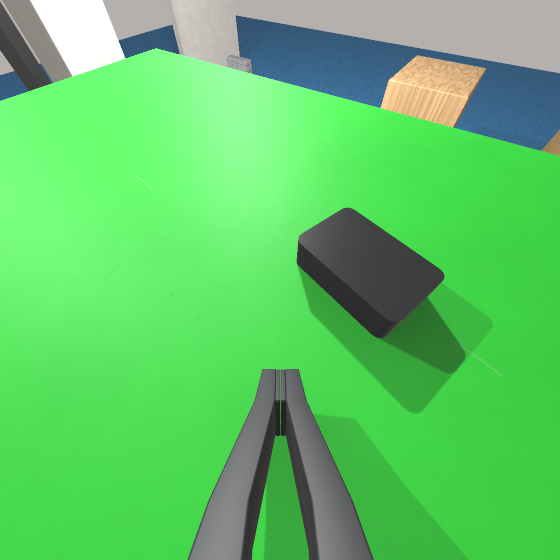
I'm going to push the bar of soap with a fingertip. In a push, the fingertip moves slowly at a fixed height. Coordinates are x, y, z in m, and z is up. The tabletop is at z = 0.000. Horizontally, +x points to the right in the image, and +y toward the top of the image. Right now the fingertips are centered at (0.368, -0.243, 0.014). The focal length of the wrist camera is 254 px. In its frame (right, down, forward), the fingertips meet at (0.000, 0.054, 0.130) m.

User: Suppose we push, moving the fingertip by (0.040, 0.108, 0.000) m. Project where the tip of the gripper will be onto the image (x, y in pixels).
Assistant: (333, 231)

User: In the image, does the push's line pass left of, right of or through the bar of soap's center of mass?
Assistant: Left of it

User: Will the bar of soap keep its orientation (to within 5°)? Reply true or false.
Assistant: false

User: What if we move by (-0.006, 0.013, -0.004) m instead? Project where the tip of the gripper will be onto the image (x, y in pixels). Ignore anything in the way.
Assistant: (269, 362)

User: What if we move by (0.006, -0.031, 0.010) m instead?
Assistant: (294, 461)
